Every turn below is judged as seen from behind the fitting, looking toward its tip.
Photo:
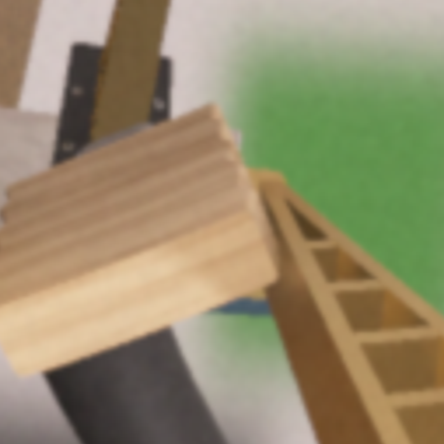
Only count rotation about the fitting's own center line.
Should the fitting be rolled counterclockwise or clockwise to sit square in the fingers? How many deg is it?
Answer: 24 degrees clockwise
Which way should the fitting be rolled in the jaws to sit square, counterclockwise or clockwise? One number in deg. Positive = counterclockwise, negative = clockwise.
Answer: -24
